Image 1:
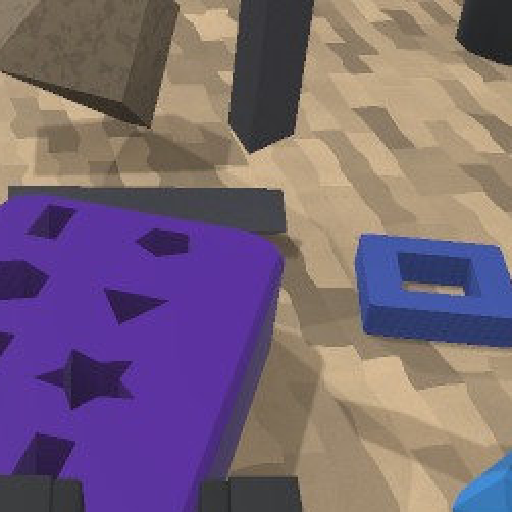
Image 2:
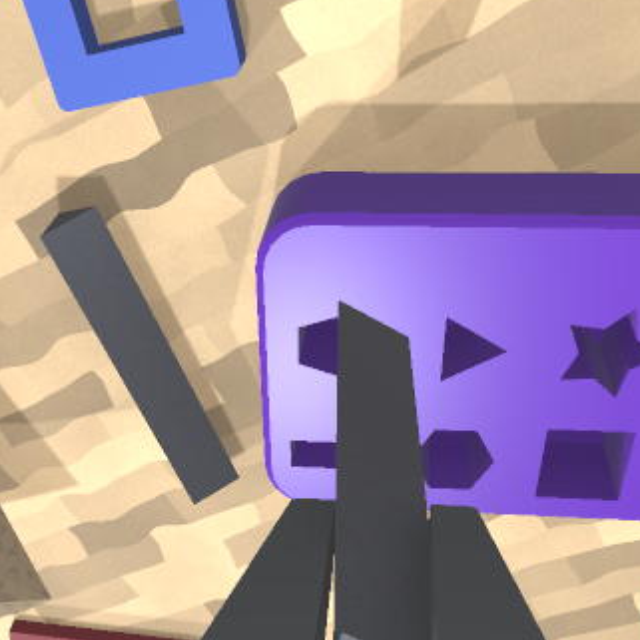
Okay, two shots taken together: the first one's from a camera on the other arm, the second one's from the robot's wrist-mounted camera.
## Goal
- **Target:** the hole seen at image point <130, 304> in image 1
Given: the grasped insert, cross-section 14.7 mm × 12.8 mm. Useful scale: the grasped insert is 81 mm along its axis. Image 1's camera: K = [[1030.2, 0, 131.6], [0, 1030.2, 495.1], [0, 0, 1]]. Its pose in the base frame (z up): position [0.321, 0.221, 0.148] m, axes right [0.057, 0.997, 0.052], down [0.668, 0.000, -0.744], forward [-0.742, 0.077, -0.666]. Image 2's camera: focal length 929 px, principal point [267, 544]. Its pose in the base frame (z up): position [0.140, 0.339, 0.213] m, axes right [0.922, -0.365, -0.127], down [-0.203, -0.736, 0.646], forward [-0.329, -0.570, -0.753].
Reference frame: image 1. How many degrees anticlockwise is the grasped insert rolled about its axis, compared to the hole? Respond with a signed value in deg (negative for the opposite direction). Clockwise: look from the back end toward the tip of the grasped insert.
0

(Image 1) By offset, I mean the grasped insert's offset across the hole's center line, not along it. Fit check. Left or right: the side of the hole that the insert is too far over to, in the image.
Right

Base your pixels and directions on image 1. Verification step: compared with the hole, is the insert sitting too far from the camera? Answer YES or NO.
YES

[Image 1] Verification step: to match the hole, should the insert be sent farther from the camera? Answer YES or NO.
NO

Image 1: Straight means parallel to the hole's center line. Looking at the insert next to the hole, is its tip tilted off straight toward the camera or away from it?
Its tip is tilted off away from the camera.

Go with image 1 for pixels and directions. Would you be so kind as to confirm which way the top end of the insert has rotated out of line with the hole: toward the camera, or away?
Toward
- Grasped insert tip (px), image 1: [257, 136]
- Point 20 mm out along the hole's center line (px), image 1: [135, 221]
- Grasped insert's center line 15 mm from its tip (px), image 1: [265, 67]
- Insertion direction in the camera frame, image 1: [-0.05, 0.74, 0.67]
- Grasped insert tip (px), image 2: [361, 337]
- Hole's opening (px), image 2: [464, 350]
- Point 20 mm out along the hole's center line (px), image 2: [467, 398]
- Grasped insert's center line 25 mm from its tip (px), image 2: [363, 411]
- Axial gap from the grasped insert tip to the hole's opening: 33.5 mm
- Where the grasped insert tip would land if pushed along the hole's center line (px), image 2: [369, 260]
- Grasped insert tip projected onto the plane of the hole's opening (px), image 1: [238, 275]

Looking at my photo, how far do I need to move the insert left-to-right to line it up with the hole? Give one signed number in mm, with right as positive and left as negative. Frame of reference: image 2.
+20.2 mm

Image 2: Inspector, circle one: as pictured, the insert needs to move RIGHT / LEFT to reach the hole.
Right
